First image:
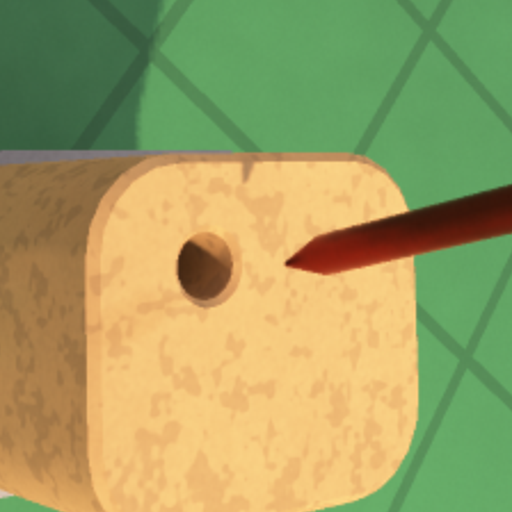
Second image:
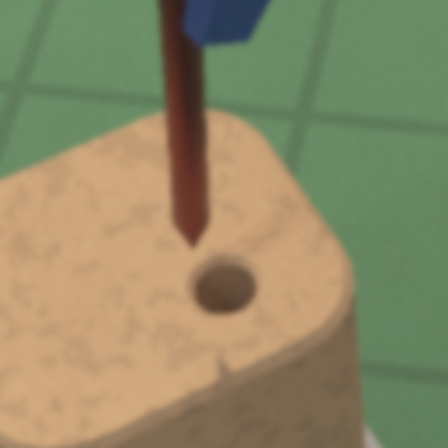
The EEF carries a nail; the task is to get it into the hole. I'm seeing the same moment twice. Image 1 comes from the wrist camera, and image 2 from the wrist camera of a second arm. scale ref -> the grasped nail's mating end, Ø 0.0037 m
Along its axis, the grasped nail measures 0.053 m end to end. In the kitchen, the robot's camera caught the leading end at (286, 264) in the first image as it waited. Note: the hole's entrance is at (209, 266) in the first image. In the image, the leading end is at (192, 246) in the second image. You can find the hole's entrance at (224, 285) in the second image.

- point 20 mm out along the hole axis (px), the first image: (347, 273)
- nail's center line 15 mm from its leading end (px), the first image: (396, 237)
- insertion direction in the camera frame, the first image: [-0.65, 0.08, 0.76]
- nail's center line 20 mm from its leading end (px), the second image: (187, 137)
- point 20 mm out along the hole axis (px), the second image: (205, 156)
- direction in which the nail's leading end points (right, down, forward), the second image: [-0.07, 0.52, 0.85]
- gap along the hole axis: 8.4 mm
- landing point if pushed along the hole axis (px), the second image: (201, 298)
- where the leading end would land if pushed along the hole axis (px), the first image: (232, 261)
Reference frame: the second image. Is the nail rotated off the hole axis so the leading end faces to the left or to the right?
left
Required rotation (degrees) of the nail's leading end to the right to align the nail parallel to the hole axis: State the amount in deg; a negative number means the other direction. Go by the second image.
+3
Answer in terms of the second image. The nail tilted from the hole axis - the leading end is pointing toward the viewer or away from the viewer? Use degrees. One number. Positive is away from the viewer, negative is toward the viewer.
+10
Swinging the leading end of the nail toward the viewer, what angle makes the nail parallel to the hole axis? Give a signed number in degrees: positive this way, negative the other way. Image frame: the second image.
+10
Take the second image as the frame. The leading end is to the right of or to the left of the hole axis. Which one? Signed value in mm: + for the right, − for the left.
-2.5
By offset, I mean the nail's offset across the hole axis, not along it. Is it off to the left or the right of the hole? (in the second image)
left
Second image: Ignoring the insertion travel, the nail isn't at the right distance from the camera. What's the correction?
Move it farther from the camera.
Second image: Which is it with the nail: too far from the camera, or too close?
Too close to the camera, 1.2 mm.
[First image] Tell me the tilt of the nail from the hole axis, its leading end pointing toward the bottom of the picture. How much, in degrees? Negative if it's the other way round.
+10
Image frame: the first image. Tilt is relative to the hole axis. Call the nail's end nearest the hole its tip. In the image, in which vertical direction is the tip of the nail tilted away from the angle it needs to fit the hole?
Down
